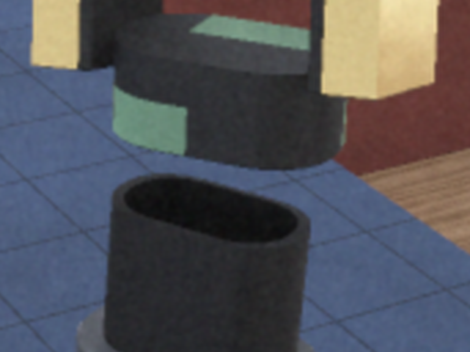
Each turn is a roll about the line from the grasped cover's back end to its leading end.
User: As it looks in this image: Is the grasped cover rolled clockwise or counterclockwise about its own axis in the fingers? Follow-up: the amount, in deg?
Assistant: 5° counterclockwise
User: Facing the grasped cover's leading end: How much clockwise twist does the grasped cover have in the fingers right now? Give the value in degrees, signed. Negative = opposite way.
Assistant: 5
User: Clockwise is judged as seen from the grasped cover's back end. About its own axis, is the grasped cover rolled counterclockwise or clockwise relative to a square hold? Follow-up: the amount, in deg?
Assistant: 5° counterclockwise
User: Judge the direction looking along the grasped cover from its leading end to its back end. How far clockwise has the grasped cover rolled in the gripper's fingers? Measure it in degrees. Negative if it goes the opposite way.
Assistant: 5
